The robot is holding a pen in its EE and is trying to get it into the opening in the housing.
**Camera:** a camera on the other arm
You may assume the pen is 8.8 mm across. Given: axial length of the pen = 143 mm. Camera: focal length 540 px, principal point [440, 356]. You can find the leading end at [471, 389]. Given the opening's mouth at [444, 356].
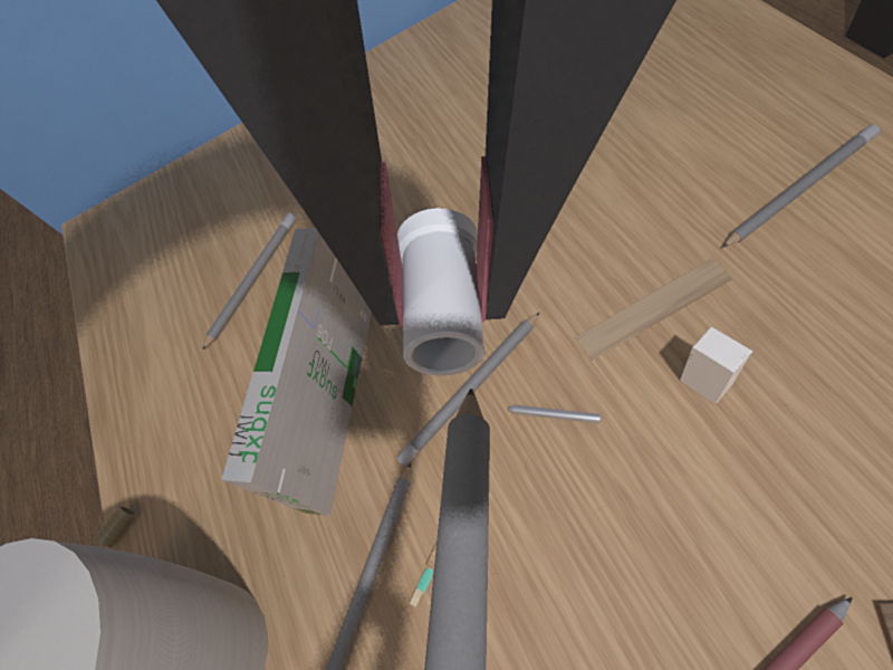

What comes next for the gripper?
Tilt the pen's back end 6.0° right and 17.9° to the far side, pivoting on its leading end. Shift the pen 6 mm left. Then push it straight in.
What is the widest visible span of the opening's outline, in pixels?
63
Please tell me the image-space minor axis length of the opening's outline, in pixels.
33
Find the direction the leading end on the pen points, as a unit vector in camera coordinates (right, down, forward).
[0.08, -0.65, 0.76]
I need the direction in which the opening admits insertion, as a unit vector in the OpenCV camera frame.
[-0.04, -0.85, 0.53]
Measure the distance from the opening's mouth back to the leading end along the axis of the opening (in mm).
8
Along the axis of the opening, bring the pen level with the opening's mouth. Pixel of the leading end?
[468, 358]
